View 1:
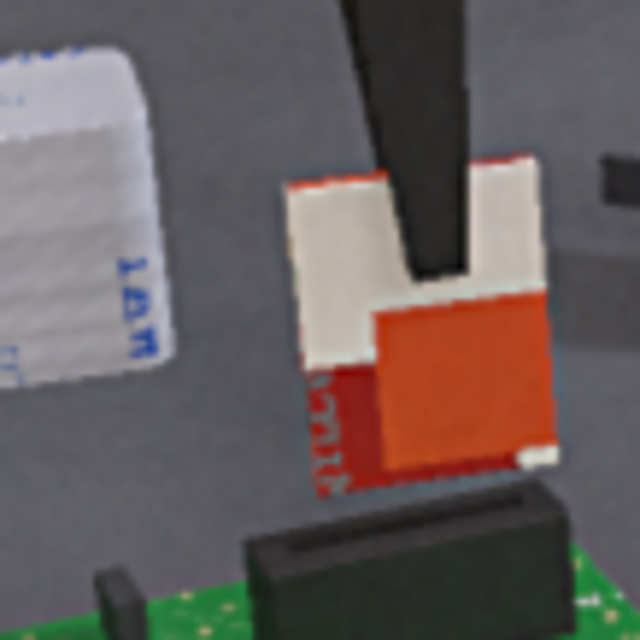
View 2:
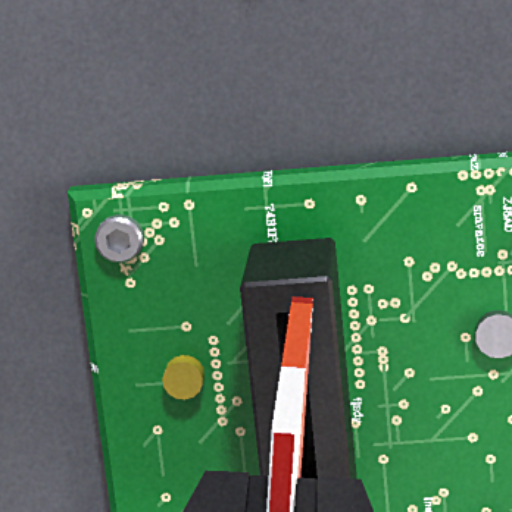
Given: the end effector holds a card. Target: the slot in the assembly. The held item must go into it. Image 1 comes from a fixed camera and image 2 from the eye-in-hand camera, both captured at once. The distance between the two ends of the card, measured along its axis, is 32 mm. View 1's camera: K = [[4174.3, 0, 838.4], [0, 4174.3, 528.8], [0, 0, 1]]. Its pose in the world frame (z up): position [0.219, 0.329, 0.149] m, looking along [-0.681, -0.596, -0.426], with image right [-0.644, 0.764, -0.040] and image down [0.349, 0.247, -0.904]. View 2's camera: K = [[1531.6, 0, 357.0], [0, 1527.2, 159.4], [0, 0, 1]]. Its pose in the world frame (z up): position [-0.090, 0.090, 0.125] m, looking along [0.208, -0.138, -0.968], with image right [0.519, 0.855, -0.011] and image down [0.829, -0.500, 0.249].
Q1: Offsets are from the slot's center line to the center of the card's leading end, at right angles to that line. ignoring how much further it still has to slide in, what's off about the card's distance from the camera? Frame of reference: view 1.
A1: it's too far

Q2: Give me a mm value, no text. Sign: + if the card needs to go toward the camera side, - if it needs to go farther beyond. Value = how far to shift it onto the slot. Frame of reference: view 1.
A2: 1

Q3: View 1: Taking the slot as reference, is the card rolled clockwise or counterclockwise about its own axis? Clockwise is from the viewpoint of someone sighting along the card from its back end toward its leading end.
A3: clockwise

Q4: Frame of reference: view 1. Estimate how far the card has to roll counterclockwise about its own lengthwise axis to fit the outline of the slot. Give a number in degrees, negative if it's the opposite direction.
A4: 9

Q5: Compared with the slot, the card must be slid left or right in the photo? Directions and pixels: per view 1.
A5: Left
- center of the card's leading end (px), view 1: (437, 476)
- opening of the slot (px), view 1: (406, 524)
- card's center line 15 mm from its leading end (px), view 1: (425, 336)
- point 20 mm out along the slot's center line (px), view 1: (389, 338)
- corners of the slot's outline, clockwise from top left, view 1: (283, 544), (518, 494), (527, 504), (291, 554)
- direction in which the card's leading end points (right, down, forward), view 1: [0.04, 0.90, 0.43]
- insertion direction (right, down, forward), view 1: [0.04, 0.90, 0.43]
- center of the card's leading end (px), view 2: (295, 406)
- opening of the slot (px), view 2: (299, 420)
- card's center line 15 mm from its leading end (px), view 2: (287, 472)
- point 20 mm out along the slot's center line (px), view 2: (289, 509)
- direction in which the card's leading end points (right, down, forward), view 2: [0.01, -0.25, 0.97]
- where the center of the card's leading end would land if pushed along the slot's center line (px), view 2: (297, 389)
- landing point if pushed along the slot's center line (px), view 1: (441, 517)

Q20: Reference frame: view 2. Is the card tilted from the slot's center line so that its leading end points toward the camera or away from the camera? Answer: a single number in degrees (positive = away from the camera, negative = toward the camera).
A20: 0

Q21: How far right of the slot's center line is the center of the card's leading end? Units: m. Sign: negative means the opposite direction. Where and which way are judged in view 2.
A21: -0.001

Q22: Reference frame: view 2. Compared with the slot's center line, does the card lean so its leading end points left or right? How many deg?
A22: 0°
